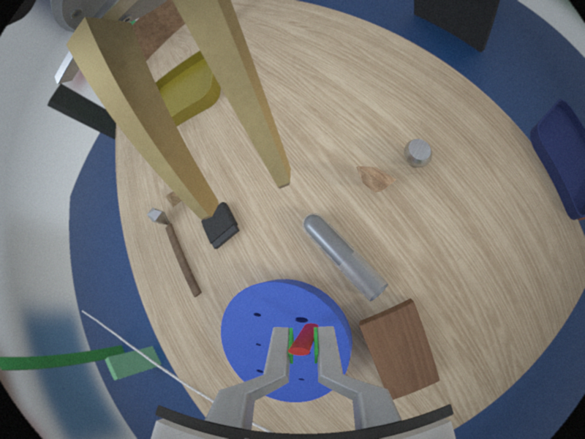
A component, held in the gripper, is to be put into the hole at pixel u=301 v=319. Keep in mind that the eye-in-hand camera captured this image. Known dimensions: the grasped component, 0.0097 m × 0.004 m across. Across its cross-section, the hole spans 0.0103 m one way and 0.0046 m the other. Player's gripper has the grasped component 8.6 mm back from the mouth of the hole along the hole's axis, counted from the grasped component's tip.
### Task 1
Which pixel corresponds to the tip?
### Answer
(311, 325)
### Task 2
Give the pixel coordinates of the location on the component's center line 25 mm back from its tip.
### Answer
(306, 335)
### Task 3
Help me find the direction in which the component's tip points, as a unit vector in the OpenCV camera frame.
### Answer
[0.17, 0.31, 0.94]
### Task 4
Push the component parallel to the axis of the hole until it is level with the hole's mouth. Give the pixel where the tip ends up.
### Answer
(314, 322)
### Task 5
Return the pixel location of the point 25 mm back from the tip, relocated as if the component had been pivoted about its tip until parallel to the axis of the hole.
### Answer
(300, 338)
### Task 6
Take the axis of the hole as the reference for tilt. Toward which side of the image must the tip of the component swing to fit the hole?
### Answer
Right
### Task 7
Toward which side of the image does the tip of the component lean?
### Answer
Left
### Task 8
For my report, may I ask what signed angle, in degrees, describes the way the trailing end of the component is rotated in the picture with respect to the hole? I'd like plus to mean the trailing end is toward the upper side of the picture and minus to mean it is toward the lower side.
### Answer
+6°
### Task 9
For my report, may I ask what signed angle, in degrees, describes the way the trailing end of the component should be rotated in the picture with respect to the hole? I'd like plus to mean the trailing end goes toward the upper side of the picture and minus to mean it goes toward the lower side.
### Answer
-6°
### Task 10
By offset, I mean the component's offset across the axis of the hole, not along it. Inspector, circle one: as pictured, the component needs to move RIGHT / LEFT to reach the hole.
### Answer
Left
